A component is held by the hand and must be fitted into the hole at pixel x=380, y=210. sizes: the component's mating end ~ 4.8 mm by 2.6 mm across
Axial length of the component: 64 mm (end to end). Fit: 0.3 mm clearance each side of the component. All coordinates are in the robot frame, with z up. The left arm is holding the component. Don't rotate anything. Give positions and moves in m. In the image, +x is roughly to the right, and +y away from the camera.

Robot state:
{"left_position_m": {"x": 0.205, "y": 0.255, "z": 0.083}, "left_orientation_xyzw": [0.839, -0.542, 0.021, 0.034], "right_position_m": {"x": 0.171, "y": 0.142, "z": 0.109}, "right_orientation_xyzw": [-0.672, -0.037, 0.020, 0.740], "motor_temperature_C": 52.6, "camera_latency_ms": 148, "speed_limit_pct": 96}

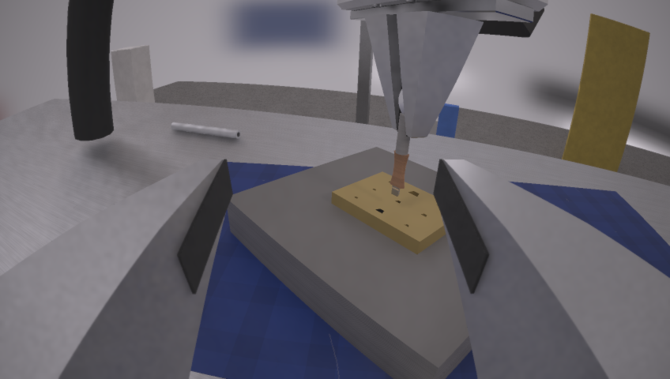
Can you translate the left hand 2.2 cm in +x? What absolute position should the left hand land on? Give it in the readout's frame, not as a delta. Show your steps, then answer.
Now at {"x": 0.205, "y": 0.255, "z": 0.083}
Move by {"x": 0.022, "y": 0.000, "z": 0.000}
x: 0.205 + 0.022 = 0.227
y: 0.255 + 0.000 = 0.255
z: 0.083 + 0.000 = 0.083
Answer: {"x": 0.227, "y": 0.255, "z": 0.083}
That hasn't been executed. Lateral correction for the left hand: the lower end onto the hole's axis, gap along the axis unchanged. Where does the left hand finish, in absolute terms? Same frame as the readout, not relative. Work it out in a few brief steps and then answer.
Now at {"x": 0.205, "y": 0.255, "z": 0.083}
Move by {"x": -0.008, "y": -0.005, "z": 0.000}
x: 0.205 - 0.008 = 0.197
y: 0.255 - 0.005 = 0.250
z: 0.083 + 0.000 = 0.083
Answer: {"x": 0.197, "y": 0.250, "z": 0.083}
